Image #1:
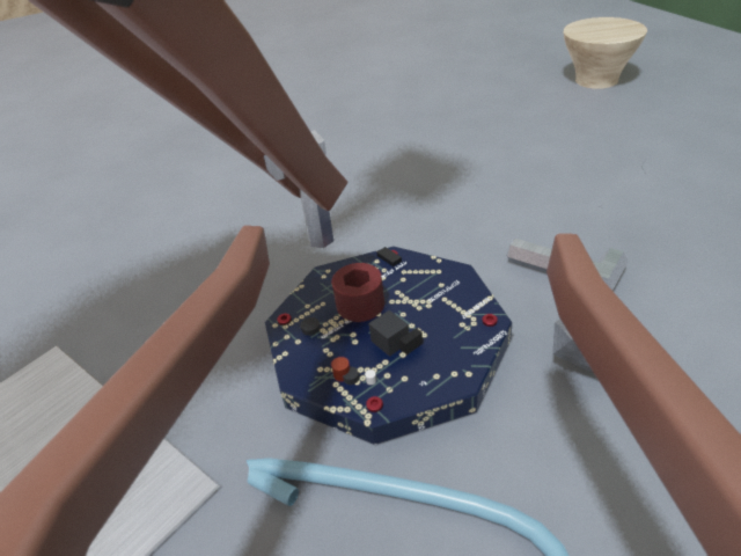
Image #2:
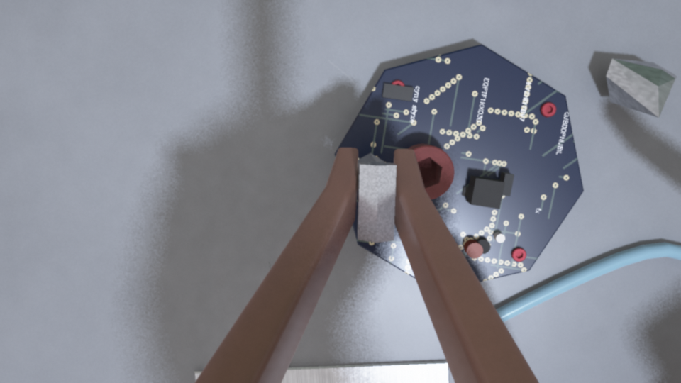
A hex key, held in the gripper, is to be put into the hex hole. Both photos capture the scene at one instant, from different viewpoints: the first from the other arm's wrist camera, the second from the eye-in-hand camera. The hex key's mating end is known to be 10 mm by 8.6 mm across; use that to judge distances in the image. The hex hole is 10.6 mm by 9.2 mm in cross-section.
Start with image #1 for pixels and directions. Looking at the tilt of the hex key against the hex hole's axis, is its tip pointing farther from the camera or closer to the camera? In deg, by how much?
Farther, 1 degree
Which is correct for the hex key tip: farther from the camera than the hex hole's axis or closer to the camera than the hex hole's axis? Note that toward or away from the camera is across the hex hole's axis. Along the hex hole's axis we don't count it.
Farther
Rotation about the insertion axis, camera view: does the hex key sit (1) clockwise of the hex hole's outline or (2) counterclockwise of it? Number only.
2
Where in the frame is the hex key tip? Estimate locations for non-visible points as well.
(321, 241)
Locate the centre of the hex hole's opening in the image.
(356, 278)
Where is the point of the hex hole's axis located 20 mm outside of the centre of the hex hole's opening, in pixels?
(349, 232)
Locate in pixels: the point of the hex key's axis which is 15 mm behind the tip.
(315, 207)
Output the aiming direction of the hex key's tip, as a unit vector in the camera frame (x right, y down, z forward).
[0.08, 0.75, 0.66]
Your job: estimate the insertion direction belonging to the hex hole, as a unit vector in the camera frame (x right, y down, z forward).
[0.10, 0.76, 0.64]
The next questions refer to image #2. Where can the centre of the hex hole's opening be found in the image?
(427, 173)
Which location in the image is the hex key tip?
(369, 168)
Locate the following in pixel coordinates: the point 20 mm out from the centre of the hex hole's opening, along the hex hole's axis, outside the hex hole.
(435, 180)
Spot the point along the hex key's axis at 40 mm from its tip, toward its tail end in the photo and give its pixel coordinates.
(377, 185)
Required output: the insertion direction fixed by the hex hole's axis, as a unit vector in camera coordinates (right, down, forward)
[0.04, -0.14, 0.99]
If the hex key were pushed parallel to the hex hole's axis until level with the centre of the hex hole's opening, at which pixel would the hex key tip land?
(369, 166)
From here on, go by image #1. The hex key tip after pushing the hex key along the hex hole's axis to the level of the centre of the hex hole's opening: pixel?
(324, 256)
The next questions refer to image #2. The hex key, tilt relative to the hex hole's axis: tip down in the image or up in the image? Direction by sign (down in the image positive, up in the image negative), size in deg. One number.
0
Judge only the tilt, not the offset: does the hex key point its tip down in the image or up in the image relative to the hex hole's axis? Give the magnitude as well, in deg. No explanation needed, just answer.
0 degrees
